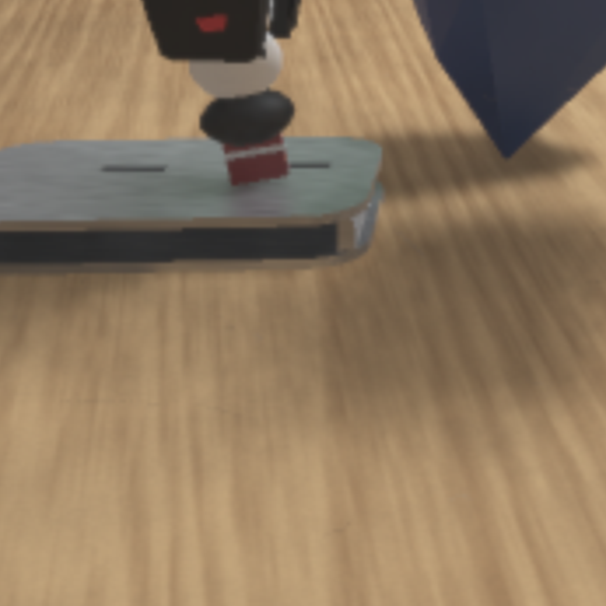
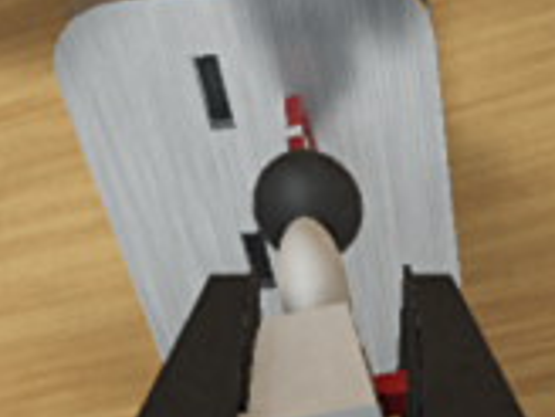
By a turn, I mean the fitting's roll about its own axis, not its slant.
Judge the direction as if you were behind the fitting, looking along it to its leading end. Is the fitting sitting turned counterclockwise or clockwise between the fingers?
counterclockwise

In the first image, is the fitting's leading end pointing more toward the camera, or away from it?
away
